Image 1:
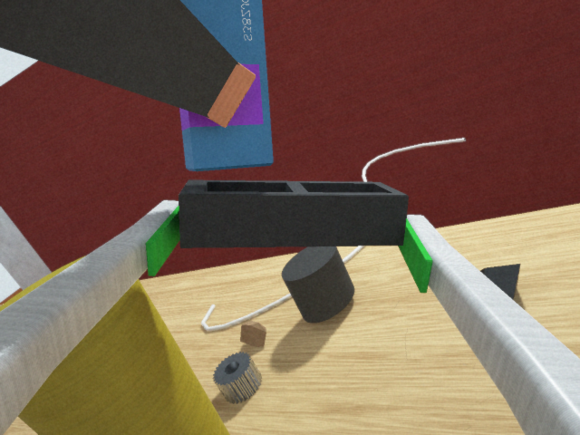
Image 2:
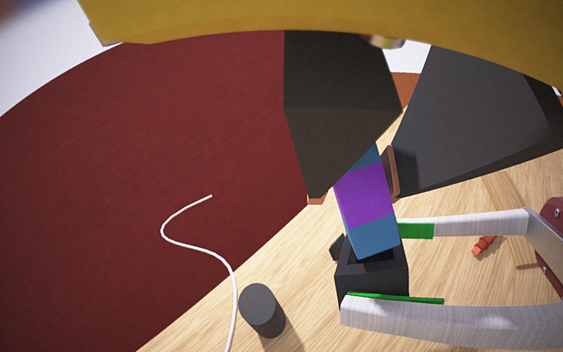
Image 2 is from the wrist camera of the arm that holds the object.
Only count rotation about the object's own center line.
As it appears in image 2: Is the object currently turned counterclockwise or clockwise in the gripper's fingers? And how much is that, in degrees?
clockwise, 3 deg
